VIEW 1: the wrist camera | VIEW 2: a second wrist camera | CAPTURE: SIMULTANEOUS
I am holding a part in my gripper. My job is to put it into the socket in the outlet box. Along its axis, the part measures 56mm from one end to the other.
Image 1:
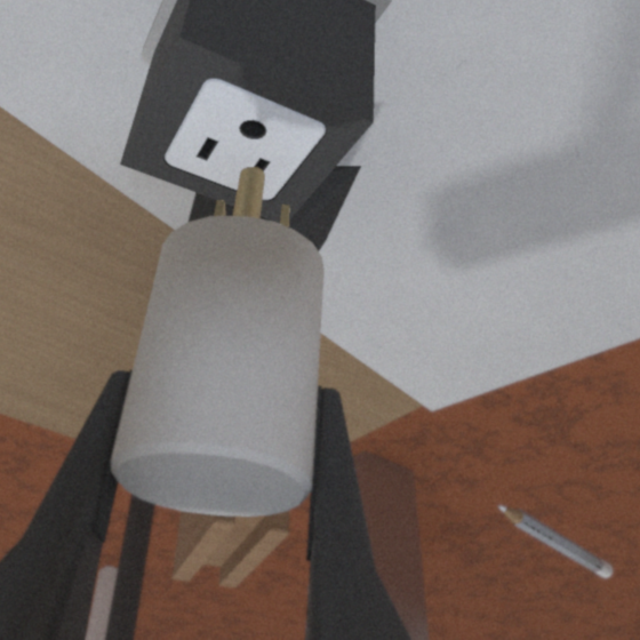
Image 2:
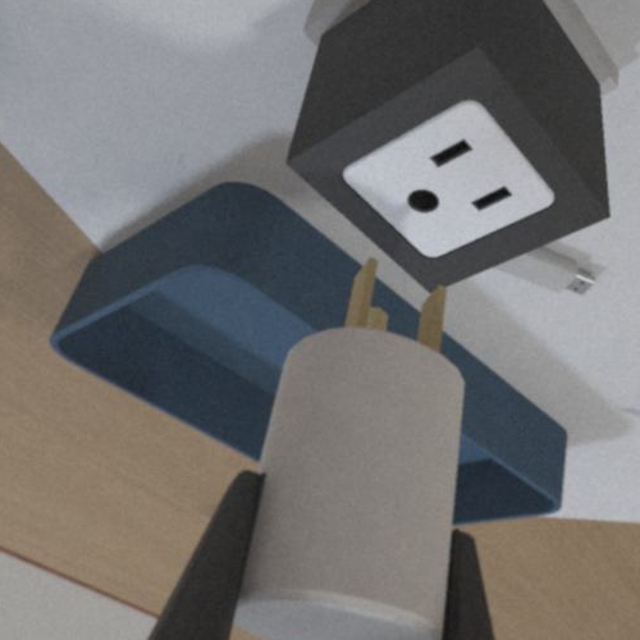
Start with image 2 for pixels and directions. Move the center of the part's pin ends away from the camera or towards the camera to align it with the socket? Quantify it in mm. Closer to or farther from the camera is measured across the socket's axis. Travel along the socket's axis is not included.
Towards, 6.9 mm

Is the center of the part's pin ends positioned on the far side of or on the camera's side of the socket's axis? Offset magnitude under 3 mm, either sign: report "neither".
Far side

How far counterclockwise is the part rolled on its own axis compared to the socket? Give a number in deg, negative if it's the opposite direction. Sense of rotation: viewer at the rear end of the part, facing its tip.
25

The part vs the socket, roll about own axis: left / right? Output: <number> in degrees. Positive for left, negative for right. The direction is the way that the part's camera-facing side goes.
25

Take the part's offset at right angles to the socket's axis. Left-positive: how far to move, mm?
-8.3 mm

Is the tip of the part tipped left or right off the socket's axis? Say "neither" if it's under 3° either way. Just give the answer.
neither

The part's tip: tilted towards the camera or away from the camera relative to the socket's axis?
Towards
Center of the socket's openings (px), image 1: (242, 145)
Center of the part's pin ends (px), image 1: (253, 194)
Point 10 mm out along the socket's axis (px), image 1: (236, 180)
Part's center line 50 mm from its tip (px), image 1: (216, 445)
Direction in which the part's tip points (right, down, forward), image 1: [0.07, -0.78, 0.63]
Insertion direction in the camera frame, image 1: [0.08, -0.80, 0.60]
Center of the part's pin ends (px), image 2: (388, 296)
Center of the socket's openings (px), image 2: (448, 188)
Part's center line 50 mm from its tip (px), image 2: (340, 585)
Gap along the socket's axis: 21.3 mm
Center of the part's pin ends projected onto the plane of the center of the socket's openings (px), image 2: (401, 209)
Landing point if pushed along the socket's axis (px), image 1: (264, 116)

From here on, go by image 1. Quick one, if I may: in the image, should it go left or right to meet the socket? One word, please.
left

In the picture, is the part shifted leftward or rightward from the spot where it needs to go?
It's shifted rightward.
